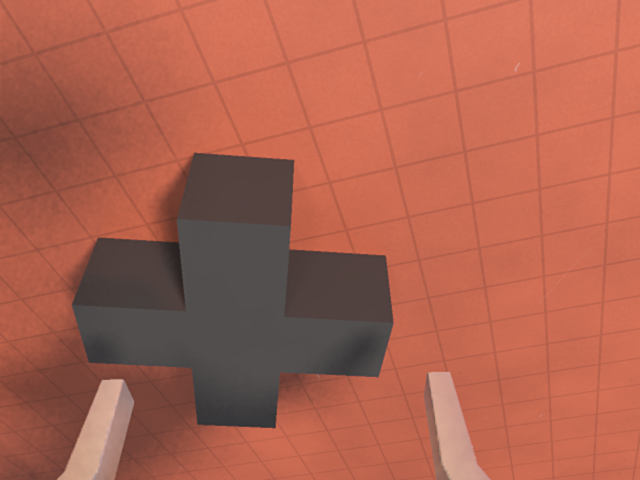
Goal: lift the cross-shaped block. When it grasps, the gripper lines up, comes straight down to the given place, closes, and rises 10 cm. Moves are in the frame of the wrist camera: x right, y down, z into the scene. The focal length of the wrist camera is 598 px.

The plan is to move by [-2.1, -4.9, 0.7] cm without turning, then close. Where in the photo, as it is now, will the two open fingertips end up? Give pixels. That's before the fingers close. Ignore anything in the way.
[49, 179] and [329, 170]

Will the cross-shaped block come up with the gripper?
No

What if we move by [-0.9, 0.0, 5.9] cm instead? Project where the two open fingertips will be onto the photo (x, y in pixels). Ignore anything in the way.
[159, 345] and [365, 340]
